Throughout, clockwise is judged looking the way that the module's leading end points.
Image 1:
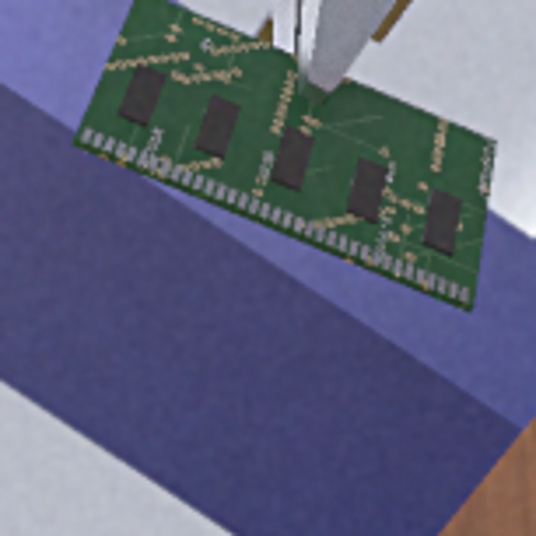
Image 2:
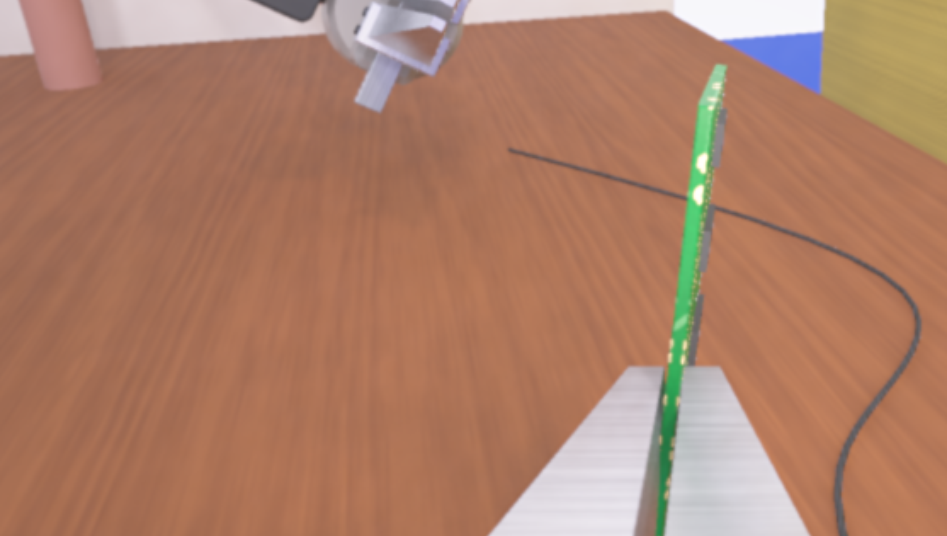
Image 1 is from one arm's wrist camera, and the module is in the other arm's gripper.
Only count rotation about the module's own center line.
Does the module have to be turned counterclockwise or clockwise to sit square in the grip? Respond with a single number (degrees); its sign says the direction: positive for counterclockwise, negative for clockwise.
7
